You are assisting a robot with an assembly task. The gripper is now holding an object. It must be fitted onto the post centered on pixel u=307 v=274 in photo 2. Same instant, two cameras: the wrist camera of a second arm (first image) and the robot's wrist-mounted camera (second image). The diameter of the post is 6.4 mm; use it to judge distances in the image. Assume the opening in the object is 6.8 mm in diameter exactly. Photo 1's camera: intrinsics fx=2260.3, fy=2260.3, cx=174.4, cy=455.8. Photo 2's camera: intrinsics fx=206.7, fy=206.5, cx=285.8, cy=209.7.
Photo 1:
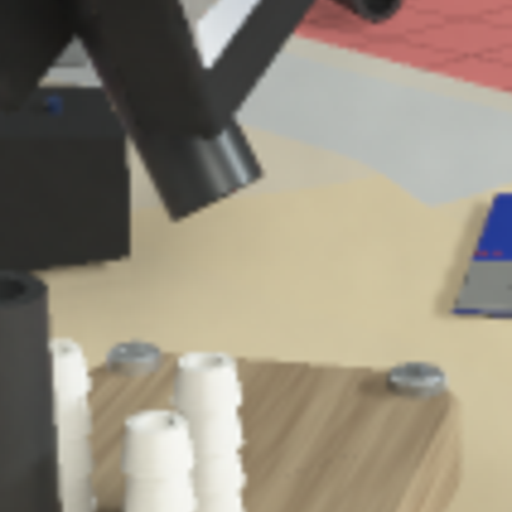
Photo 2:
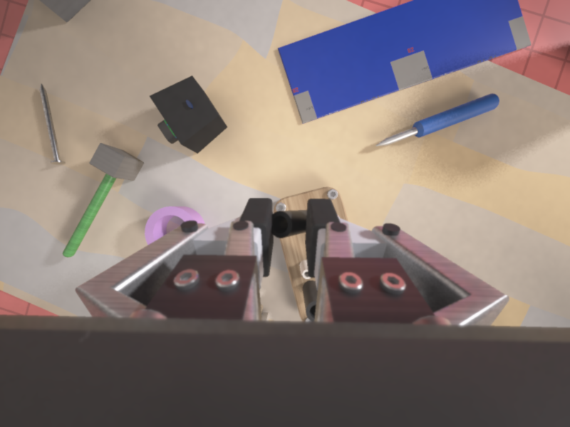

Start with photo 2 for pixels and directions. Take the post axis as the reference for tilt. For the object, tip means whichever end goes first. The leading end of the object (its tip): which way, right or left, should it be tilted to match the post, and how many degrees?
Left, 30.2°

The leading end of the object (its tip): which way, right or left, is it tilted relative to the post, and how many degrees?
Right, 30.2°

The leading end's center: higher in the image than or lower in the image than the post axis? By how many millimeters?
28.7 mm higher

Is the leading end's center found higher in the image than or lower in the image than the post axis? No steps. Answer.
higher
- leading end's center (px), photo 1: (219, 200)
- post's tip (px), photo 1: (53, 349)
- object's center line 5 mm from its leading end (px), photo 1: (196, 155)
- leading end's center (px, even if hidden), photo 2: (310, 220)
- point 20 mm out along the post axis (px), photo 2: (311, 290)
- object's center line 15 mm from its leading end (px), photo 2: (295, 222)
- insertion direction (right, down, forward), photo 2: [0.02, -0.03, 1.00]
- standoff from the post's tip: 6.3 mm
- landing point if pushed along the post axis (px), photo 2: (308, 219)
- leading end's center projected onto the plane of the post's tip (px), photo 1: (221, 260)

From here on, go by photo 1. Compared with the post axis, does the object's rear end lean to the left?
yes

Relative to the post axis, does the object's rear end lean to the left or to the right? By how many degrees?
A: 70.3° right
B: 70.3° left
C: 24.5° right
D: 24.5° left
D
